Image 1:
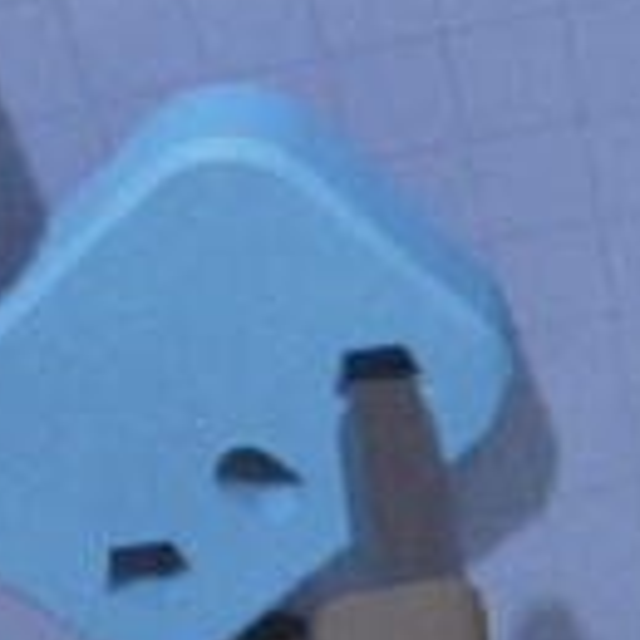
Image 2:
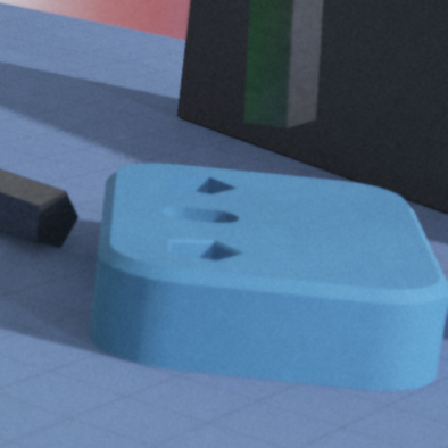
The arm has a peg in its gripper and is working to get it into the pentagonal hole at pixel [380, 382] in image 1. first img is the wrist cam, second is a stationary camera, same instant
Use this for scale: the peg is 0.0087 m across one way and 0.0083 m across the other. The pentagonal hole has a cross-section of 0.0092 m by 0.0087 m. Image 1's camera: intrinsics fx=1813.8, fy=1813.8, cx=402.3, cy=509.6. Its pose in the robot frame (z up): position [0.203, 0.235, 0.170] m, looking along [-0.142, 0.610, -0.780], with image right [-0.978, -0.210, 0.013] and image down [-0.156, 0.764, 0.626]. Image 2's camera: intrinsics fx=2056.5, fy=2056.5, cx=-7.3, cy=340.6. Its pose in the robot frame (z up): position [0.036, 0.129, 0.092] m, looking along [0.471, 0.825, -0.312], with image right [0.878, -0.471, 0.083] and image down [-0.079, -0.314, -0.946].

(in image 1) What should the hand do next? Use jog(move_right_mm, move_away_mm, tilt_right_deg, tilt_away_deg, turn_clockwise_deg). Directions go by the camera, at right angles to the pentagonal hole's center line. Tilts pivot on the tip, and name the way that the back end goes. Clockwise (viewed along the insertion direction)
jog(-0.4, 9.8, -6, -1, -6)
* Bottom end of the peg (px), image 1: [385, 415]
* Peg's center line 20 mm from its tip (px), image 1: [411, 568]
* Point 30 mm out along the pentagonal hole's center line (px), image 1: [381, 585]
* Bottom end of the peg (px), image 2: [277, 117]
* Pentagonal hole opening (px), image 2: [202, 249]
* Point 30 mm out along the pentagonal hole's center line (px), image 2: [231, 10]
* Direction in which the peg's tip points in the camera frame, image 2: [0.00, 0.93, 0.36]
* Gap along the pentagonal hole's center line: 19.0 mm
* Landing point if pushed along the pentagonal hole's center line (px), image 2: [257, 270]
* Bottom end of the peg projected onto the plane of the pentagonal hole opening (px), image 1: [384, 297]

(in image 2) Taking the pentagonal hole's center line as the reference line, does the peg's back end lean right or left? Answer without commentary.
Left

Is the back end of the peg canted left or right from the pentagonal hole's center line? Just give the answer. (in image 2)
Left
